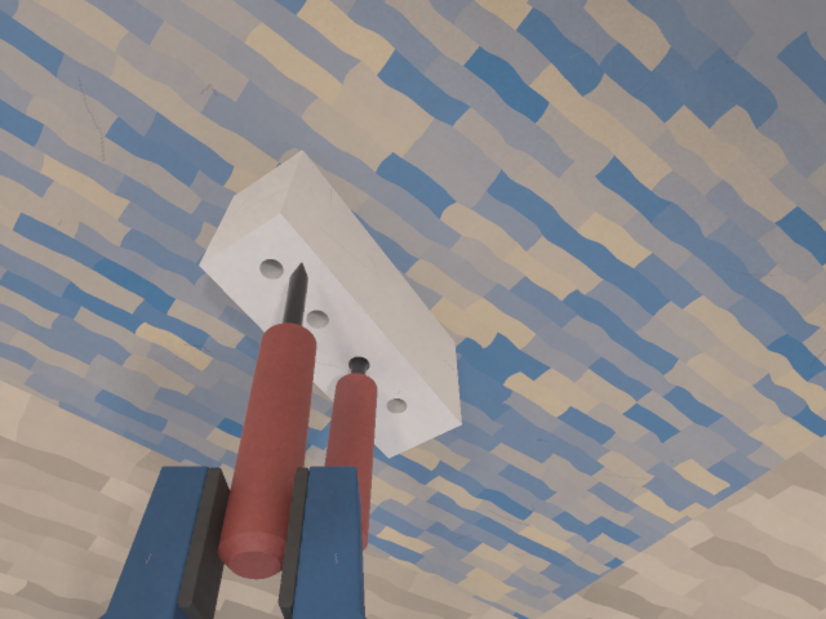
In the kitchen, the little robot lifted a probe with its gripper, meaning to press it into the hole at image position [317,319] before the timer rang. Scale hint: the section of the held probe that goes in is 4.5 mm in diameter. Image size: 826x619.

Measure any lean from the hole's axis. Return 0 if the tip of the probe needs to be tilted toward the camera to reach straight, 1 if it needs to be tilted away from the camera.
1

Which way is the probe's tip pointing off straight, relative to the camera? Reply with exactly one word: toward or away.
toward

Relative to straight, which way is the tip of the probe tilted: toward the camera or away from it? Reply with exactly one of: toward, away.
toward

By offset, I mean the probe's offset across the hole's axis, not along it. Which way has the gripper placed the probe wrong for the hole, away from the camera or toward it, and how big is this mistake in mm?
Toward the camera, 22 mm.

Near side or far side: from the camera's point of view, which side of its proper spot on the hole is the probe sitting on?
Near side

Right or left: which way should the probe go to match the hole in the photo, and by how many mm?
Right, 7 mm

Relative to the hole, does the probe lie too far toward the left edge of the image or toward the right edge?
It lies too far toward the left edge.

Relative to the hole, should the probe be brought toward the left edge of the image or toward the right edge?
It should be brought toward the right edge.

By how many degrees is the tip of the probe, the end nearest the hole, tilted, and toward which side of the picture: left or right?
3° to the left
